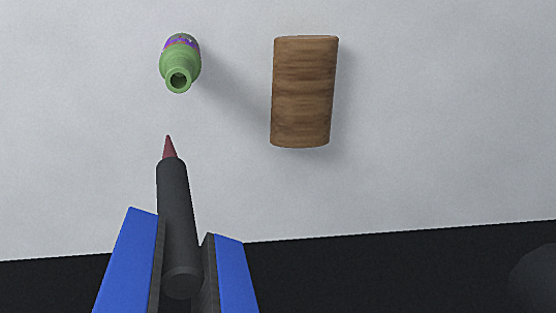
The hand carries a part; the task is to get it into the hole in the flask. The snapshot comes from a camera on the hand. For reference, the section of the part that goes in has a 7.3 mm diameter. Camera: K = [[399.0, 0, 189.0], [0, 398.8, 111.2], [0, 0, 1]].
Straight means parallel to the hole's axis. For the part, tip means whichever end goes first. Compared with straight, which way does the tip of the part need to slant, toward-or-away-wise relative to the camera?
Away from the camera
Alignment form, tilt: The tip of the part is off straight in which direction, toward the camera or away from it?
The tip is off straight by 5.1° toward the camera.
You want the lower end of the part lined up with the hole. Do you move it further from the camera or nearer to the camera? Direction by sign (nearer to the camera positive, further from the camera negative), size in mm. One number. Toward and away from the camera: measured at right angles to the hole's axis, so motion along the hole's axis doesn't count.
+14.5
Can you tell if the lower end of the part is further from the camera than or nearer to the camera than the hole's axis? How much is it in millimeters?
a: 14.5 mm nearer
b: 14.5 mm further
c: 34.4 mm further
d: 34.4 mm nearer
b
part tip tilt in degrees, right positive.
-6.3
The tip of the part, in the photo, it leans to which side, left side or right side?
left
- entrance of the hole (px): (178, 80)
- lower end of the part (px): (167, 136)
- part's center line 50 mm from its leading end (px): (176, 220)
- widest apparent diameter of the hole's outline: 17 px
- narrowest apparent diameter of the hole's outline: 16 px
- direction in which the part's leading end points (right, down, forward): [-0.10, -0.42, 0.90]
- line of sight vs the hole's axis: 14.6 degrees
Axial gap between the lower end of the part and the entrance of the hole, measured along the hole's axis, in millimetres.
Can't tell exactly when looking along the axis: about 28 to 48 mm. A side view would settle it.
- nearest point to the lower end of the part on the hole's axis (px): (176, 102)
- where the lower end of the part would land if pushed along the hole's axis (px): (171, 109)
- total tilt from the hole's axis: 8.1 degrees
